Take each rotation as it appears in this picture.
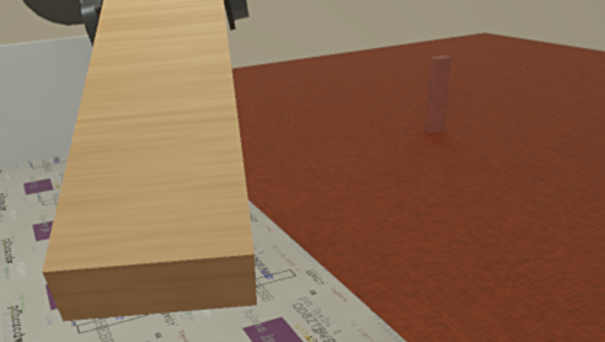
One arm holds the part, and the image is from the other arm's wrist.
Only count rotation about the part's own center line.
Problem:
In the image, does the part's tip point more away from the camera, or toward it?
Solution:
Toward
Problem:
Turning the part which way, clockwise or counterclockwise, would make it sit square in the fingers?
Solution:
Counterclockwise
